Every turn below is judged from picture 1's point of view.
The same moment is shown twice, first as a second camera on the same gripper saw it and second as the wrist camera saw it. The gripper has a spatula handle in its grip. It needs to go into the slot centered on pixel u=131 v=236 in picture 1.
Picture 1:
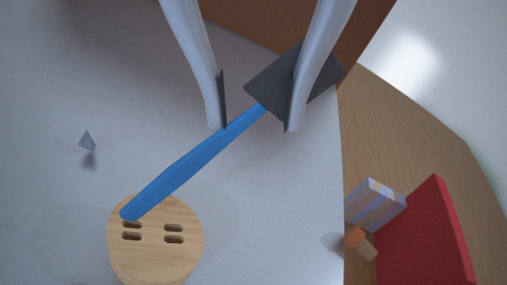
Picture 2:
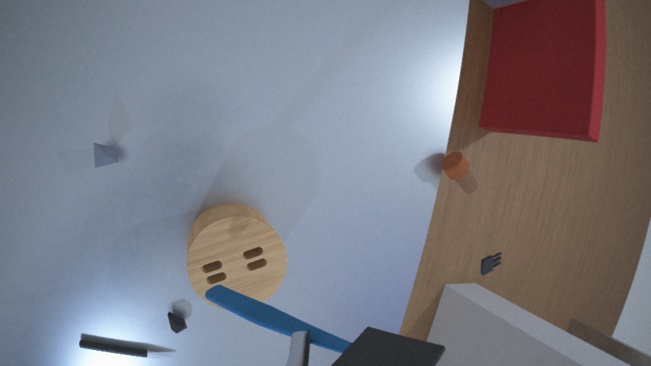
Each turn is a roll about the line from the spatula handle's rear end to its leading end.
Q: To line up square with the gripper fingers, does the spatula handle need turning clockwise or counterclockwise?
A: clockwise
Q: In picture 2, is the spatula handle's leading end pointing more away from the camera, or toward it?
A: away
